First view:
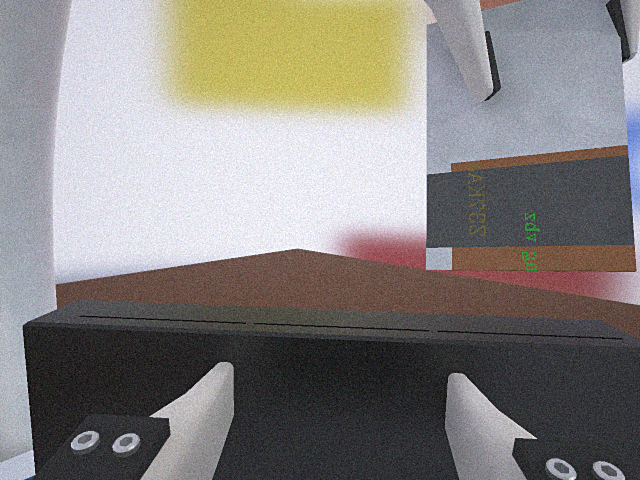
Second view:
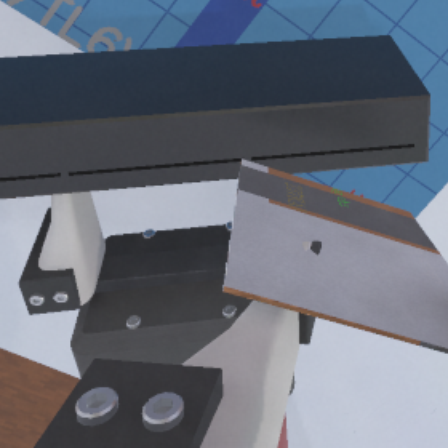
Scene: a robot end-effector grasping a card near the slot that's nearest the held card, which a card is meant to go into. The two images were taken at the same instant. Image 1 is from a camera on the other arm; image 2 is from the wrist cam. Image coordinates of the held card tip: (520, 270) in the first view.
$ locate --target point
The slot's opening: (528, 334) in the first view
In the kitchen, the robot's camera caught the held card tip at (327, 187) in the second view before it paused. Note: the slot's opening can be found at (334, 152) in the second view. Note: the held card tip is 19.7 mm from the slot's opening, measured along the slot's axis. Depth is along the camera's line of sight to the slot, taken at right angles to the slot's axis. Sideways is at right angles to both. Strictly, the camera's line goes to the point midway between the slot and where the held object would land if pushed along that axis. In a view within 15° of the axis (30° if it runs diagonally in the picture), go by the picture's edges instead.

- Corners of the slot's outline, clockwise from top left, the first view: (439, 330), (618, 337), (621, 339), (440, 332)
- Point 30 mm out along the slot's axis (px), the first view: (538, 236)
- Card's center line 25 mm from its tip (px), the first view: (517, 187)
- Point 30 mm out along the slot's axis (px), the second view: (347, 202)
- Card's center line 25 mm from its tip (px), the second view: (337, 214)
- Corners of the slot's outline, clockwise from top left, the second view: (254, 157), (411, 144), (411, 147), (254, 160)
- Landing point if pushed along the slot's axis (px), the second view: (320, 155)
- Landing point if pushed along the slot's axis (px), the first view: (514, 335)

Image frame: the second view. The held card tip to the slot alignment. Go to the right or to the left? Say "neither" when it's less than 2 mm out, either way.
Right

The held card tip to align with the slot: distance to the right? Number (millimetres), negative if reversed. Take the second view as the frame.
4.7

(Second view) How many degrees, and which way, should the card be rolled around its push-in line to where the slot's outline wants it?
23° counterclockwise.

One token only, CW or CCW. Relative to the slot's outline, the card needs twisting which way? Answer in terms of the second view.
CCW

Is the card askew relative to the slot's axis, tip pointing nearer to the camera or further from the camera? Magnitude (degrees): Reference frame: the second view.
15° further

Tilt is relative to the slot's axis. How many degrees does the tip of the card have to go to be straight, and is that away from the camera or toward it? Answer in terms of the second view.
15°, toward the camera

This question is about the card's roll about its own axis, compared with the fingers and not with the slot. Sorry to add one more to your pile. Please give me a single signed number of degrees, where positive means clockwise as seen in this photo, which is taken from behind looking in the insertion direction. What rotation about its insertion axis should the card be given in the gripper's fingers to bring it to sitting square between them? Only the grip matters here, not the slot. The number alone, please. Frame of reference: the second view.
-18

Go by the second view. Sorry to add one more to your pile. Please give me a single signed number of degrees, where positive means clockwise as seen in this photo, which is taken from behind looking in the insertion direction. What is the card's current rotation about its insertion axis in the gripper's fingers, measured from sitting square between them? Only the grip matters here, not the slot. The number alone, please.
18

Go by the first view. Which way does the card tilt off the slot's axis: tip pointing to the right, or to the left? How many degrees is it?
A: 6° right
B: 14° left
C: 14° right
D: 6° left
A
